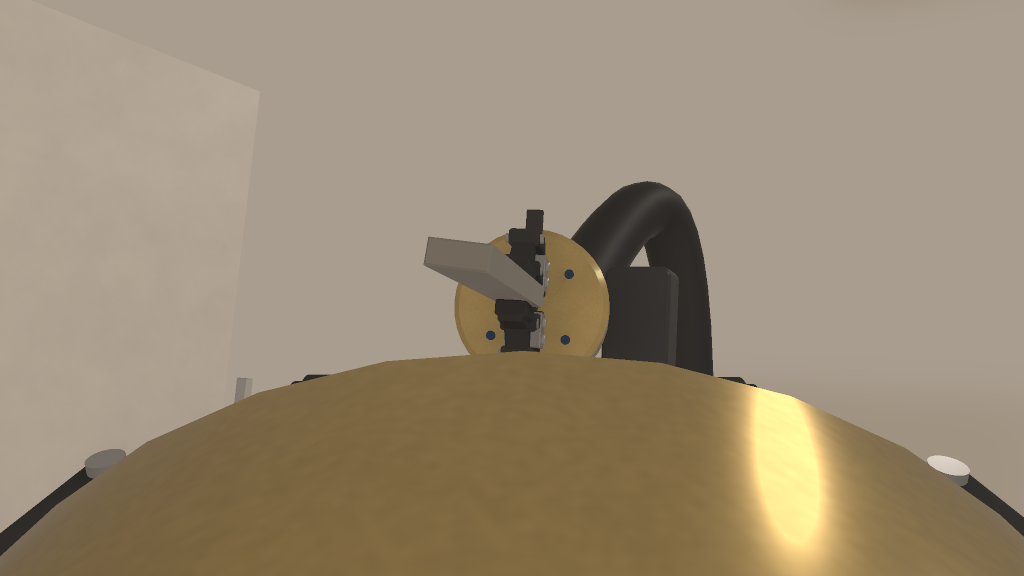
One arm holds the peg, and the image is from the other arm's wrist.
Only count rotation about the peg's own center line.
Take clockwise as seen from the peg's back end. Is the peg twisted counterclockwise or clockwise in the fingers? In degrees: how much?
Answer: Counterclockwise, 5°
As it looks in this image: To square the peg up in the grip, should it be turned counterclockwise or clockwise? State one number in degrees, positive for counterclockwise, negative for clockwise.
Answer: 5
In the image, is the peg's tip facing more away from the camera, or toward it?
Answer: Toward
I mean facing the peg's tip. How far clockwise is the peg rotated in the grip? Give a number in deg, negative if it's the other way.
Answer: 5
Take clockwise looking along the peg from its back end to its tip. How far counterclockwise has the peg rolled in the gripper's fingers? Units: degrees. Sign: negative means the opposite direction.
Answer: 5
